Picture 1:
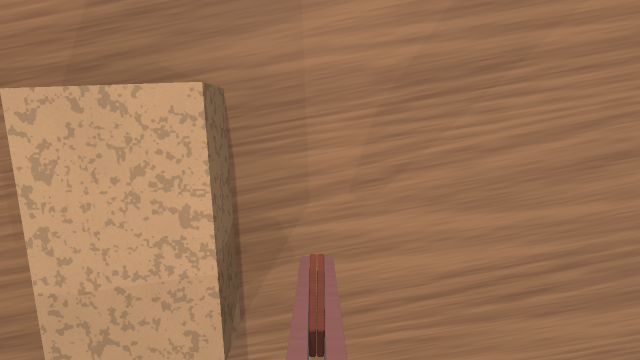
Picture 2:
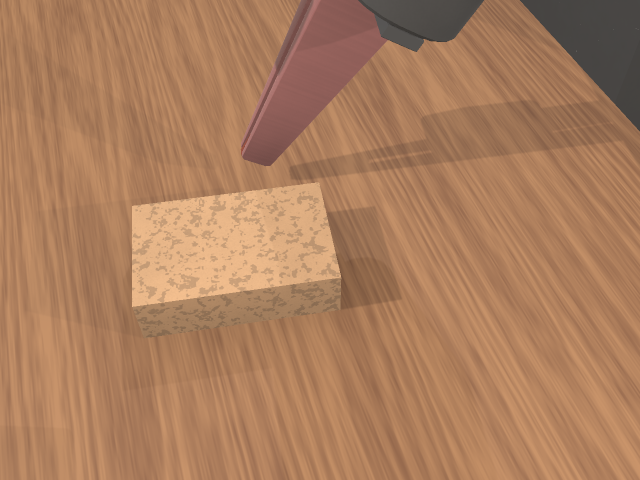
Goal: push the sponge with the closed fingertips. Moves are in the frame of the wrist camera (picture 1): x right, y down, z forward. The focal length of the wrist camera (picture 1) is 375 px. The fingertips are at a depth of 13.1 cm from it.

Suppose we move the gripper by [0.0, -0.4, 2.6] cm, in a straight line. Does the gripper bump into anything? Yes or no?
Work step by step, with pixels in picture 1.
Path of the gripper's tip: [316, 268] to [317, 243]
Height above the table: 1.8 cm to -0.8 cm
After 1.5 cm, a finger hits the table at [315, 265].
Answer: Yes
